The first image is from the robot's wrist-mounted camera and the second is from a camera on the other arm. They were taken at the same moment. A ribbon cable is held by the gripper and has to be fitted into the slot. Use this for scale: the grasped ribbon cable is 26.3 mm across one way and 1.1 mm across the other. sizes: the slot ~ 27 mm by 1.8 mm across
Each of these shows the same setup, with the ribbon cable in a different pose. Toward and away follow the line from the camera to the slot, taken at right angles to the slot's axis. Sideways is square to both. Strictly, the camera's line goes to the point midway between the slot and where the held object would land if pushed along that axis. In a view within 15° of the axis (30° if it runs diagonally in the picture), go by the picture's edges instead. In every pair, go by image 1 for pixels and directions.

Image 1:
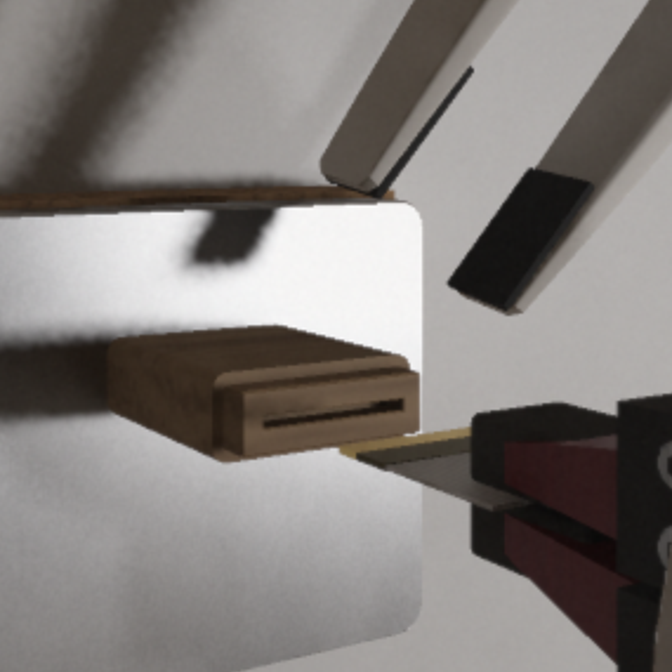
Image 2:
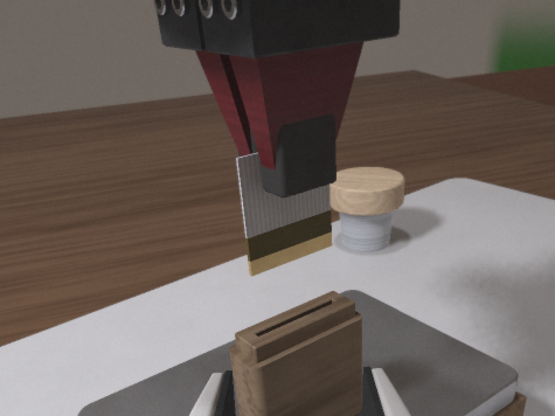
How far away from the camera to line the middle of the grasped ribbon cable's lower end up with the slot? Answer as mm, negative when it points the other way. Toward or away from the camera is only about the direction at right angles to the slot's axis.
0.0

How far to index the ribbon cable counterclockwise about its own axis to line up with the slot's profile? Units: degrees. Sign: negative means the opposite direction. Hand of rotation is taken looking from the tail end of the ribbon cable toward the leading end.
0

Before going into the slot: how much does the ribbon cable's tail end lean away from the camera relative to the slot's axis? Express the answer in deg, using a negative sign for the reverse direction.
0

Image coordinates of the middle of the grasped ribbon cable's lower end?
(411, 439)

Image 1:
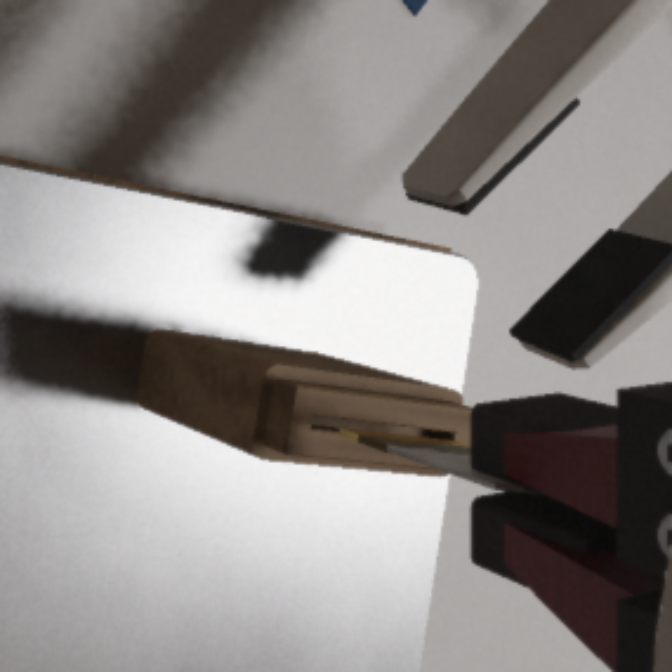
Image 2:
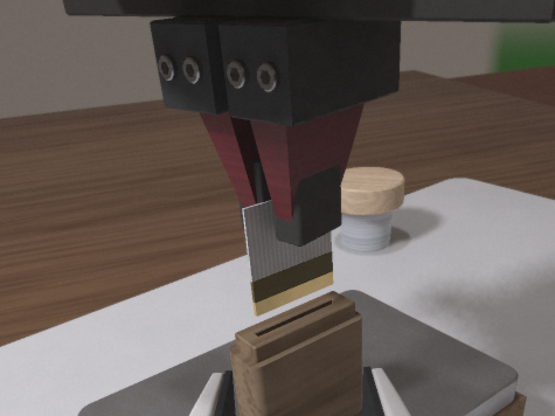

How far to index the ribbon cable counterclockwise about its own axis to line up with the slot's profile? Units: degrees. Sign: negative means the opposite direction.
0

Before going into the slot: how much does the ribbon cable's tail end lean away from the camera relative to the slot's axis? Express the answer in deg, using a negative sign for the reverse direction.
0

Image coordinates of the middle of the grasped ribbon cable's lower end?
(411, 439)

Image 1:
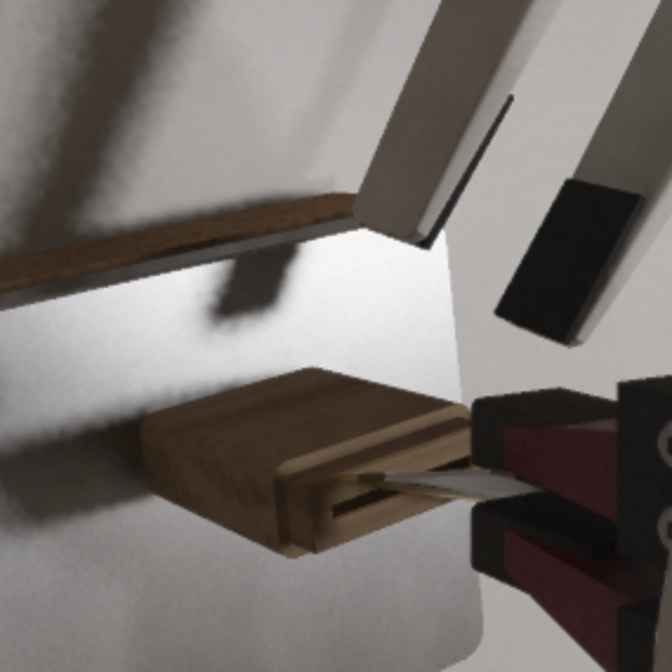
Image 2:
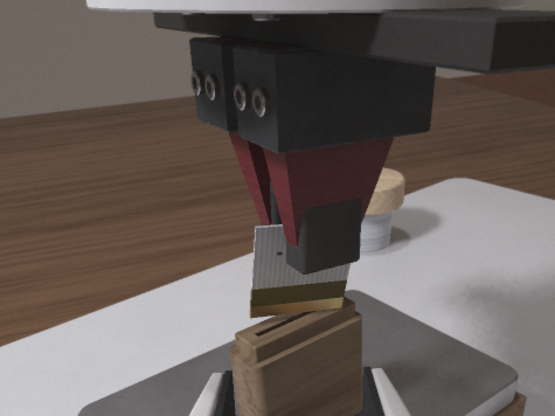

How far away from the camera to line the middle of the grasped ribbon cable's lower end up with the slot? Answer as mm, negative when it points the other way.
0.0

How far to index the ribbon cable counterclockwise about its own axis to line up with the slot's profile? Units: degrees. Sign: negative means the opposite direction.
21

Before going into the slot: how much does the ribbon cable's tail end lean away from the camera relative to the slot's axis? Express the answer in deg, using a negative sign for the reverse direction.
-8

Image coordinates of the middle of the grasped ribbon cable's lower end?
(412, 489)

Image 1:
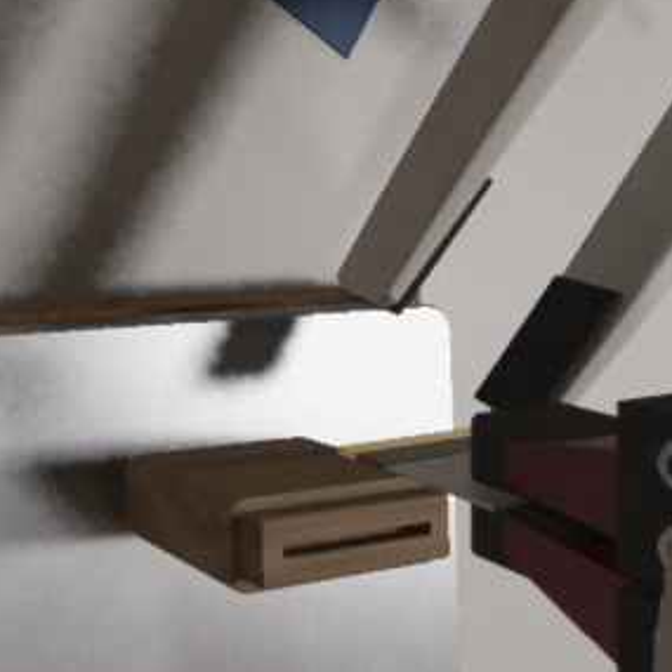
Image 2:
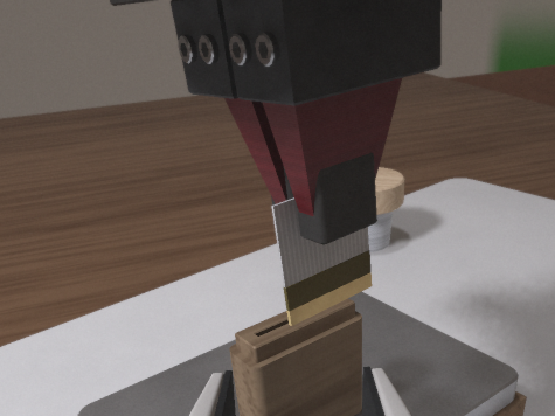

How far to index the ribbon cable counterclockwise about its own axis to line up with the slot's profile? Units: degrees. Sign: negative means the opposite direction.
-1

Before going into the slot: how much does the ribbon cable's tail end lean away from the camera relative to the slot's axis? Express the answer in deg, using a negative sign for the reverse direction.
3

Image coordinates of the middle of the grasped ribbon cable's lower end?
(411, 439)

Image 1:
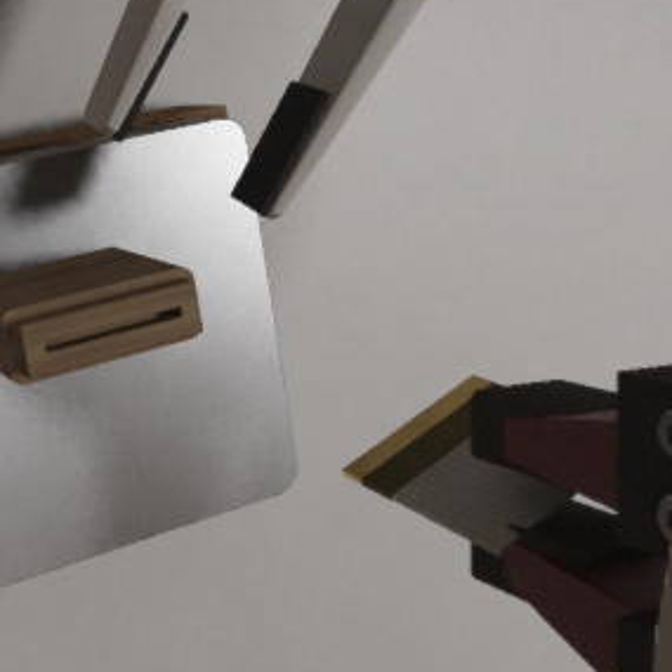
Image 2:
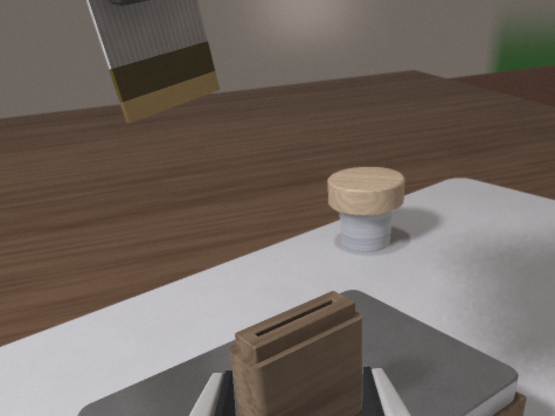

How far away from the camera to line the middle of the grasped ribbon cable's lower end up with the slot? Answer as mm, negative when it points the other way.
-22.5

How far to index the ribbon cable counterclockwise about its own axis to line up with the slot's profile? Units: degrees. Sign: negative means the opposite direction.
-15

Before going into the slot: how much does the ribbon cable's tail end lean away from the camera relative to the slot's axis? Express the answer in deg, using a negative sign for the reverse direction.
7

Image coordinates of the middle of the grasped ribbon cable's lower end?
(410, 423)

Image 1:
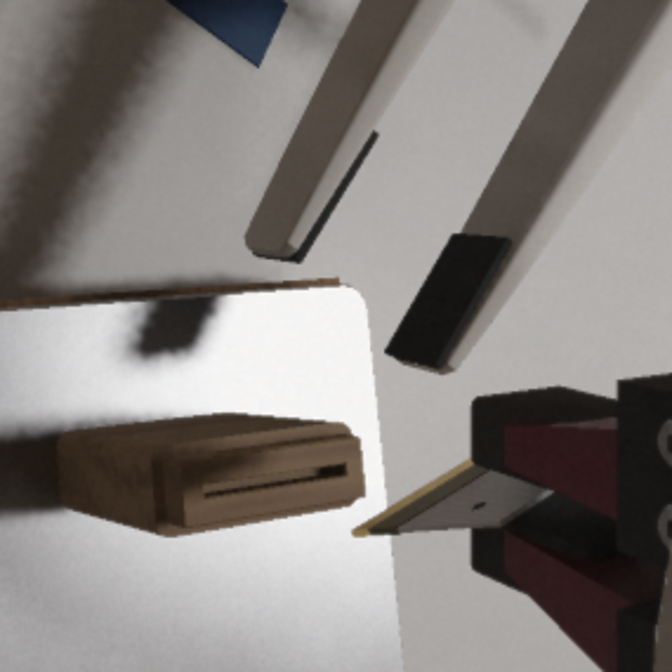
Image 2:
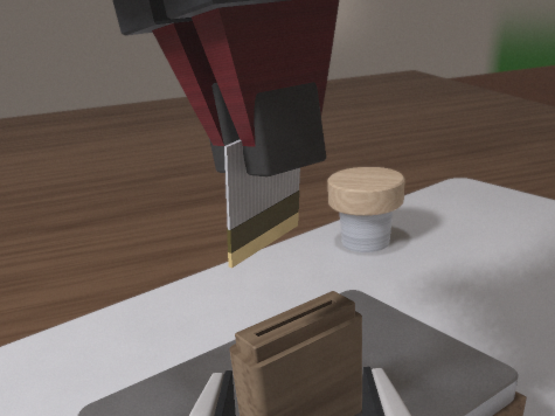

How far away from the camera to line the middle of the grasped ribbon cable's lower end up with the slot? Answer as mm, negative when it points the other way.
-7.5

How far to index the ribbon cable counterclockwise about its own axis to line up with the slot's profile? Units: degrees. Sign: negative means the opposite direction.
-16

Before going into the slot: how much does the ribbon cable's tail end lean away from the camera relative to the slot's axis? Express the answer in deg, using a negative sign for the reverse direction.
-3

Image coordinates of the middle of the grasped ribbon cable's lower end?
(416, 494)
